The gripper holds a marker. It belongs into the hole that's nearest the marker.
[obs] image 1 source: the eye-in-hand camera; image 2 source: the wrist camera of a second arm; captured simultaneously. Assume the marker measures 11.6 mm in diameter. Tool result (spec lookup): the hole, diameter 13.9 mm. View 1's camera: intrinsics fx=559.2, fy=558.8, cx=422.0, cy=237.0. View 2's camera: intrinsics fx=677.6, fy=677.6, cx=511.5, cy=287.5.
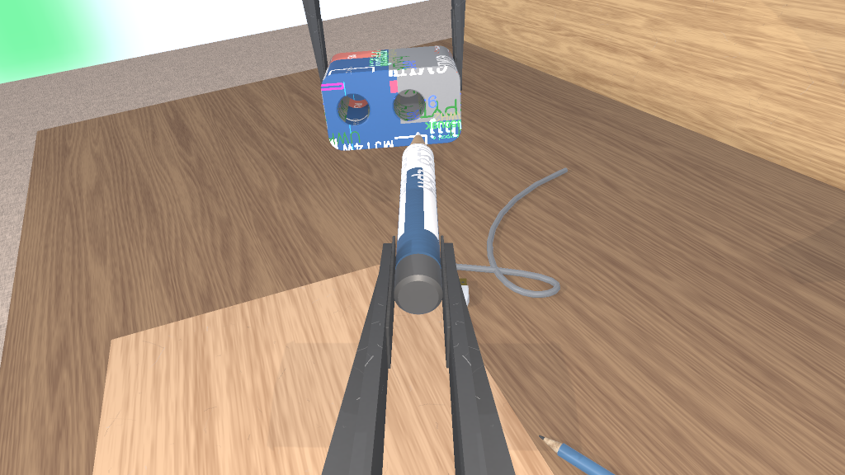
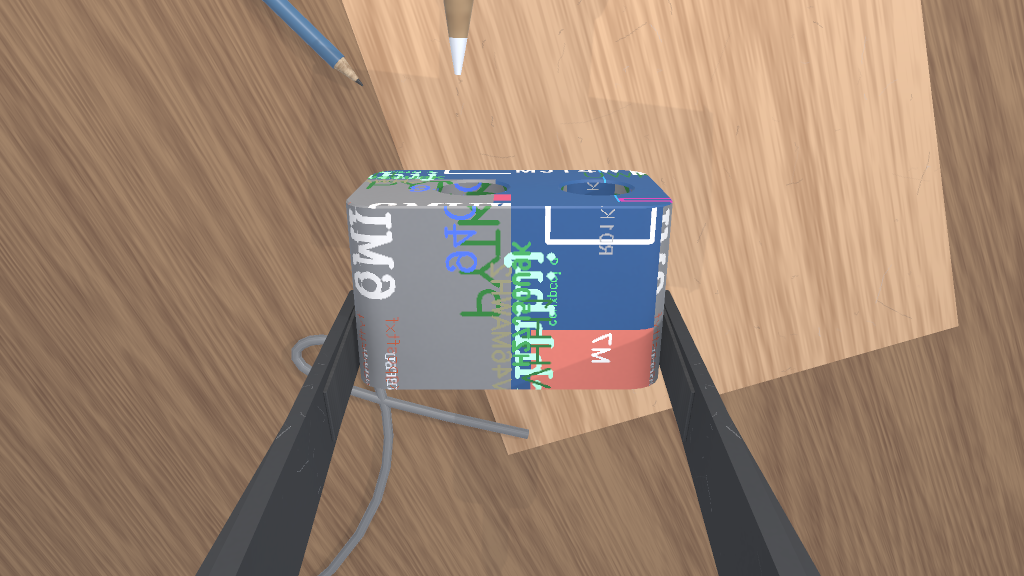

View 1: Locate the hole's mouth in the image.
[409, 106]
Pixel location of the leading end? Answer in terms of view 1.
[418, 133]
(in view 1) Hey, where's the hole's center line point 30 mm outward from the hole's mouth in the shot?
[411, 131]
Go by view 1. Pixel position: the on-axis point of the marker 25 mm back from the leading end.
[418, 156]
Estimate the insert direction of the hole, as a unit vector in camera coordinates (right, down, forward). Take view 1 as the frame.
[-0.05, -0.53, 0.85]
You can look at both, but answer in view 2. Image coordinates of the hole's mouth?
[472, 187]
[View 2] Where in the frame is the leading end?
[457, 74]
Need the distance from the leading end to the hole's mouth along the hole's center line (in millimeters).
20.7
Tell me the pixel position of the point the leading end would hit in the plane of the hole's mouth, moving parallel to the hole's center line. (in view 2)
[460, 182]
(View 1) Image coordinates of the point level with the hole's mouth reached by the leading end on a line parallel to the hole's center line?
[416, 115]
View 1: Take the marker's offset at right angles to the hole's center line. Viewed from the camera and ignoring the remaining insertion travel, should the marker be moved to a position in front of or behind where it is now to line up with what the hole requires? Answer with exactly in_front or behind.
in_front
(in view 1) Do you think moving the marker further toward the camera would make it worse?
No
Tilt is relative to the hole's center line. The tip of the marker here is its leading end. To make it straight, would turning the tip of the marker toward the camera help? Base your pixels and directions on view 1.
Yes
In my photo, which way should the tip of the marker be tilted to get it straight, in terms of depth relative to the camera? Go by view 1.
Toward the camera
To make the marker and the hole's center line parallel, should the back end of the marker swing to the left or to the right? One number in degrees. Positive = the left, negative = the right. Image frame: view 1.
-2
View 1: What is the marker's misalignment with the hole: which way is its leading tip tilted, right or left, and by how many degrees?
Right, 2 degrees
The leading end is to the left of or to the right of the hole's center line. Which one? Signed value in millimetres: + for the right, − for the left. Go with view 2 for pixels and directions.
-2.3
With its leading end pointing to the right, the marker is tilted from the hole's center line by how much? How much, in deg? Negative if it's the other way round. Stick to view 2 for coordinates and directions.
-2
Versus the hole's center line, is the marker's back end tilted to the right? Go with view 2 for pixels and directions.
yes
